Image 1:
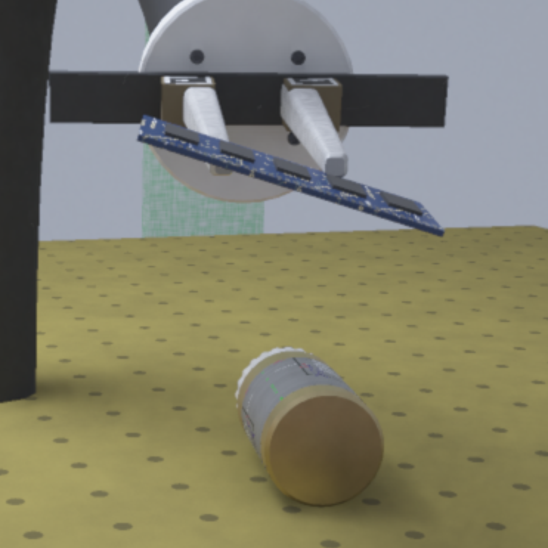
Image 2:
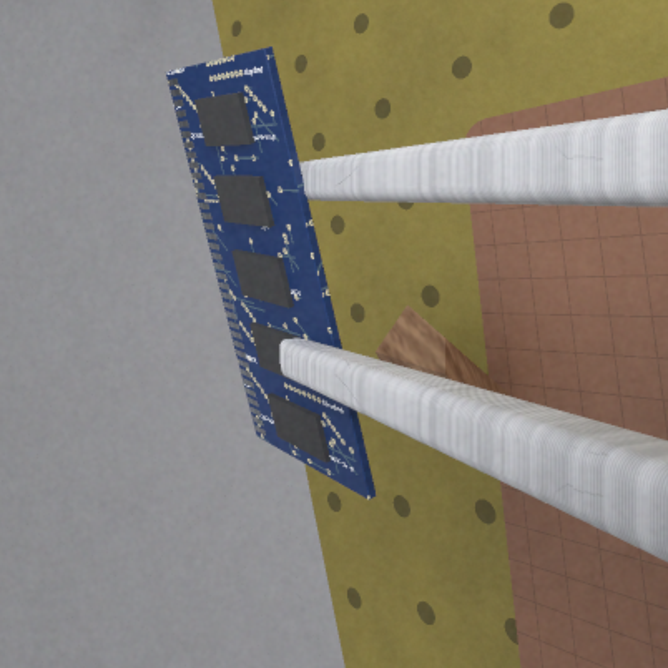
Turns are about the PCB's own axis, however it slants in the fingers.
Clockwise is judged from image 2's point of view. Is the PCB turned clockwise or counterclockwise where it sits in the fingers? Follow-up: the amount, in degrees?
Counterclockwise, 17°
